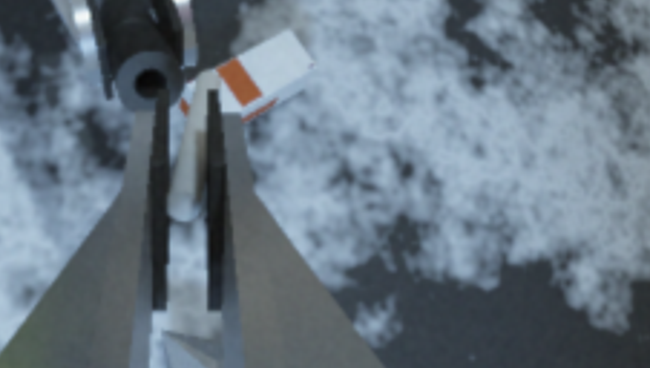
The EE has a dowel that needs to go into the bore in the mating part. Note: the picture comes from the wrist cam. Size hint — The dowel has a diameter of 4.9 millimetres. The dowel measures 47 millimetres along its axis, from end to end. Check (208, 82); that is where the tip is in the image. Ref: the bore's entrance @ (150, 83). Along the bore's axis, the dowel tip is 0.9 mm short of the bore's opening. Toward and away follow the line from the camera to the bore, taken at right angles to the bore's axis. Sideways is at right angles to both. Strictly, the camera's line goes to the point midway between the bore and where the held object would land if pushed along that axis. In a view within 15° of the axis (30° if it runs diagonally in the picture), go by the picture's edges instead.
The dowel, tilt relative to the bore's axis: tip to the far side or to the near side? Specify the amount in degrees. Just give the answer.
far side, 7.6°

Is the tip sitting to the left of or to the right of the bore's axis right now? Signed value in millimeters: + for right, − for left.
9.9

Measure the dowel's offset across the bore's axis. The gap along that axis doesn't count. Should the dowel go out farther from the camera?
No

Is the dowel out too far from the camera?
Yes

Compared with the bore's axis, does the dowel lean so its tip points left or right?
right

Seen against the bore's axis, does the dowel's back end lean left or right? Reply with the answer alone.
left
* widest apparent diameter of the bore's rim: 34 px
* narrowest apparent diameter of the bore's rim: 31 px
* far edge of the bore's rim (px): (157, 97)
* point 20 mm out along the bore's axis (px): (169, 127)
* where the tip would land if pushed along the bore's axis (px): (207, 81)
